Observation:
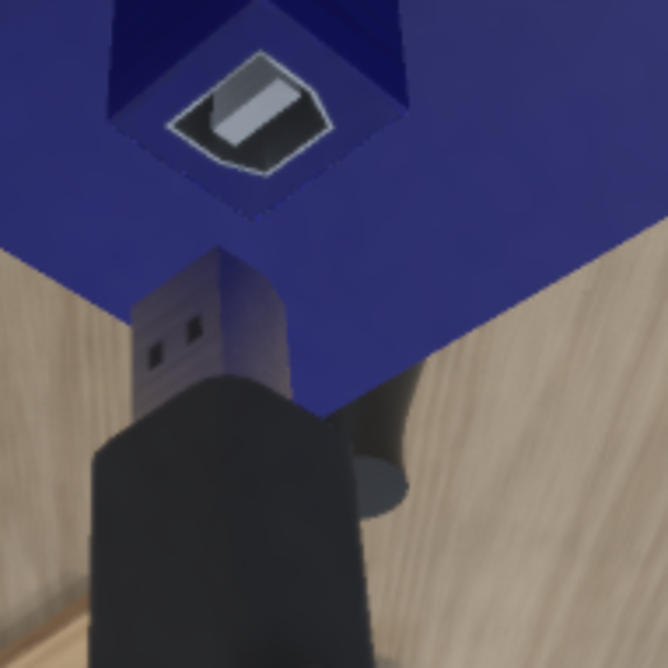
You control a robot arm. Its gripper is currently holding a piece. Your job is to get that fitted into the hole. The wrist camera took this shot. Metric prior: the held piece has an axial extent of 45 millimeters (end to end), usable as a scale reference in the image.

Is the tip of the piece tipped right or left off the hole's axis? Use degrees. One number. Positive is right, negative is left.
-2
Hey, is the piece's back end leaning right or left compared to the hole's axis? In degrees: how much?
2 degrees right
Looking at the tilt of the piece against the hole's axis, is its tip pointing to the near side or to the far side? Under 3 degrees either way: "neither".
neither
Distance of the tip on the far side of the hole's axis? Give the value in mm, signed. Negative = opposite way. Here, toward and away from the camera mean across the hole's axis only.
3.7
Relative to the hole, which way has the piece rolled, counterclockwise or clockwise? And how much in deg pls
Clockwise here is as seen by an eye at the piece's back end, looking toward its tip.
0 degrees
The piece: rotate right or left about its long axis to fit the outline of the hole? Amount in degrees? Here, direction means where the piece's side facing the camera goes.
0 degrees
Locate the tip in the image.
[214, 298]
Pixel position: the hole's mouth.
[256, 120]
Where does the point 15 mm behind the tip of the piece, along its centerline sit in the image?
[222, 490]
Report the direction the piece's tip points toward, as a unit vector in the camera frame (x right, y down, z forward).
[0.01, -0.79, 0.61]
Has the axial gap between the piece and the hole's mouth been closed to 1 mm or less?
No
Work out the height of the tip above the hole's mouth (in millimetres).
12.8
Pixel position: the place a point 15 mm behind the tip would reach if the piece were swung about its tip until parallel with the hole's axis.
[213, 489]
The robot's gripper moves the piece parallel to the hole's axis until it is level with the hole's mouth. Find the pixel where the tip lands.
[215, 160]
